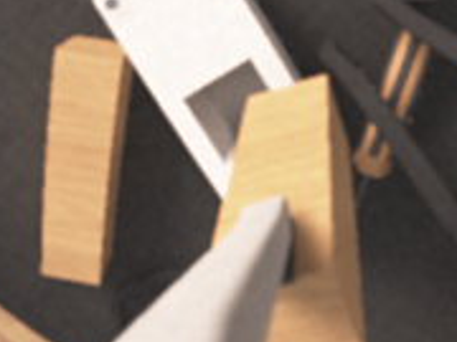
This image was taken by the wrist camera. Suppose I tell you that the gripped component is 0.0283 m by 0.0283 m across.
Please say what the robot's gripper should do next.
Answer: Tilt the gripped component's tail end 12° up in the image, pivoting on its tip. Turn it 13° counterclockwise, as seen from its tail end. Shift the gripped component 23.3 mm left and 1.7 mm up in the image. Then guide it straight in.
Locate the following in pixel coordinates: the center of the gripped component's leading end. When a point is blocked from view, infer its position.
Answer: (299,120)
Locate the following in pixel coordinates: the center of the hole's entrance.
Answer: (236,112)
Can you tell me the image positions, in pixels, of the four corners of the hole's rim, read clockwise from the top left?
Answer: (181,98), (250,56), (292,125), (224,165)
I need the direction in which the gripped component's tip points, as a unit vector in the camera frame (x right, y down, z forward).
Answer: [0.03, -0.56, 0.83]
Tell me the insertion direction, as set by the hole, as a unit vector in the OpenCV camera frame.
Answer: [0.01, -0.39, 0.92]
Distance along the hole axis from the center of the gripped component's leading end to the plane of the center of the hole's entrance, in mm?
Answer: Unclear when looking along the axis: roughly 0 to 12 mm. A side view would help.
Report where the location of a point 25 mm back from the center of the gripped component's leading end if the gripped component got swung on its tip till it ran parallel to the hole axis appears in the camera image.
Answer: (299,138)
